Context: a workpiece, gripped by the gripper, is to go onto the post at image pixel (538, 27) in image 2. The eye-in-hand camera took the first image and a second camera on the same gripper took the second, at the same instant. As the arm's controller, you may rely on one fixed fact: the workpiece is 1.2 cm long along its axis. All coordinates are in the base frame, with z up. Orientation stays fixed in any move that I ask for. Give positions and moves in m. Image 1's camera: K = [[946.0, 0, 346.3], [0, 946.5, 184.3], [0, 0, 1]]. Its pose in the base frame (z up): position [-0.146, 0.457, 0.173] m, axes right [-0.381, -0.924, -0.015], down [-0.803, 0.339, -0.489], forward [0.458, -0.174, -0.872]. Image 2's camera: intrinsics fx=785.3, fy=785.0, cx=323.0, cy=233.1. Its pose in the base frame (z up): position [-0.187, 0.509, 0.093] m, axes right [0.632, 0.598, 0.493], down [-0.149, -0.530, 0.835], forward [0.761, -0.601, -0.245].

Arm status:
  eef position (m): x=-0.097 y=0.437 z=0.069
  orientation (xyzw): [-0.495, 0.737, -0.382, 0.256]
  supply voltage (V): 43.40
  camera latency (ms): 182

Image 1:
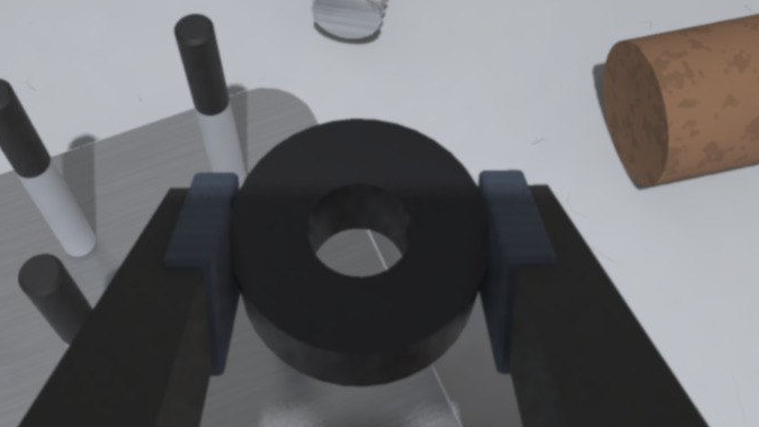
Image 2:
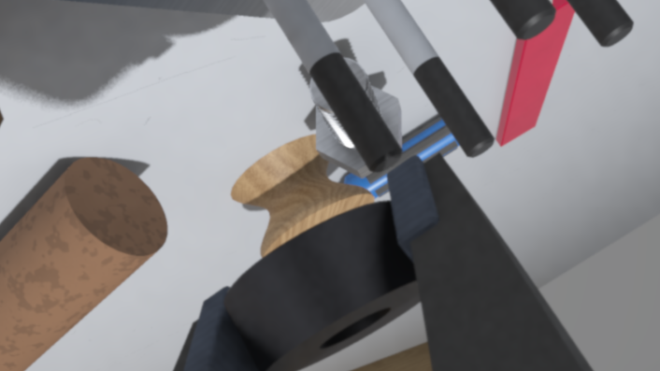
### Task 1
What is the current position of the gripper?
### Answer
x=-0.097 y=0.437 z=0.069
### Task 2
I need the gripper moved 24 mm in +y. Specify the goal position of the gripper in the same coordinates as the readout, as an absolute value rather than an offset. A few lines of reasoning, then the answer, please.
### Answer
Now at x=-0.097 y=0.437 z=0.069
Move by x=0.000 y=0.024 z=0.000
x: -0.097 + 0.000 = -0.097
y: 0.437 + 0.024 = 0.461
z: 0.069 + 0.000 = 0.069
Final answer: x=-0.097 y=0.461 z=0.069
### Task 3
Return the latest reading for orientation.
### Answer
[-0.495, 0.737, -0.382, 0.256]
